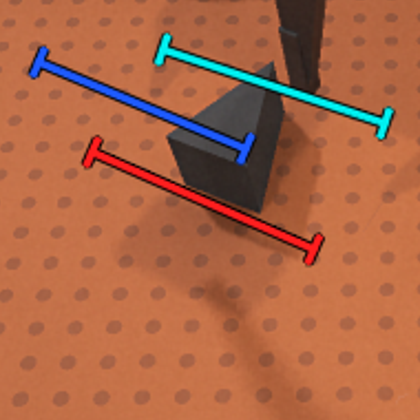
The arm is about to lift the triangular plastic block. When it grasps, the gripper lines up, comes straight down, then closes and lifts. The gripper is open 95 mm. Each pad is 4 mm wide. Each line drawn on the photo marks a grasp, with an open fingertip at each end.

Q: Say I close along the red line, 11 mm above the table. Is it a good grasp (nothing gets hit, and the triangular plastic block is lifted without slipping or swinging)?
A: No
